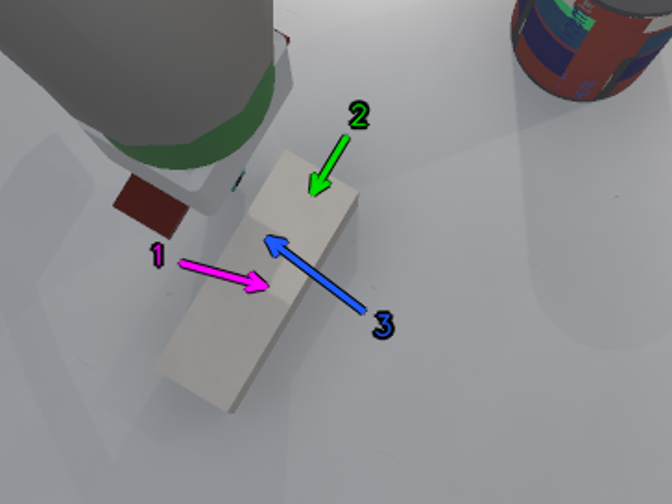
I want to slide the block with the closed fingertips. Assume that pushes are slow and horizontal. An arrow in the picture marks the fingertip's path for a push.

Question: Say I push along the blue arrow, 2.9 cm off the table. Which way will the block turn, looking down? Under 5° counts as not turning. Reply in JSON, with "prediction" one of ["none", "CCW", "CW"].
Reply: {"prediction": "CCW"}
